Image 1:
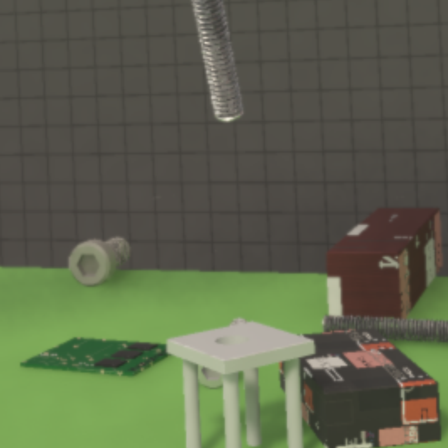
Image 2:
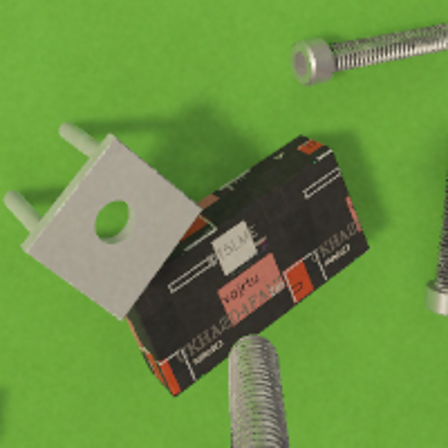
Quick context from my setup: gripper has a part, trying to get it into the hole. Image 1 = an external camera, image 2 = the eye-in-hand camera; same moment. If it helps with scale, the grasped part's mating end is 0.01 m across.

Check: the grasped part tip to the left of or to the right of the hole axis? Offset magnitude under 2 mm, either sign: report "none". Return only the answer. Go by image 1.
right

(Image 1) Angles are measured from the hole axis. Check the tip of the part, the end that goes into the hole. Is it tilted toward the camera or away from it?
Away from it

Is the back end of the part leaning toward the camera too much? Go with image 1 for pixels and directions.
Yes

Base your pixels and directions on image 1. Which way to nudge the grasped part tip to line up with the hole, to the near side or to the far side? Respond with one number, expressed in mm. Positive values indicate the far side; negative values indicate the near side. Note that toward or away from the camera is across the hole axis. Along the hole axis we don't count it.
1

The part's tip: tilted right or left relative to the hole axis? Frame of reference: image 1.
right
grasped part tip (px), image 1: (229, 113)
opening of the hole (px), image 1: (232, 340)
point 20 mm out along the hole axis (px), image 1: (229, 279)
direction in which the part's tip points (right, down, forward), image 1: [0.17, 0.89, 0.42]
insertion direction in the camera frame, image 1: [0.05, 1.00, -0.02]
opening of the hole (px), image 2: (115, 222)
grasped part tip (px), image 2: (253, 358)
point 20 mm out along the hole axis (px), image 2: (145, 247)
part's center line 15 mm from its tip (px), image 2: (256, 398)
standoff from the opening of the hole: 75 mm
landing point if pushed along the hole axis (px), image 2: (113, 233)
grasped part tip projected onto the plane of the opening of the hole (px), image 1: (240, 340)

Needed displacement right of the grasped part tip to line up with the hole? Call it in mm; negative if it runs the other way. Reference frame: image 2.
1

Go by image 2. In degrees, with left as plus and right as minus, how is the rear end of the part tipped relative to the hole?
+27°

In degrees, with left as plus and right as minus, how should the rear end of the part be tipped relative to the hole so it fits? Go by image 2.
-27°
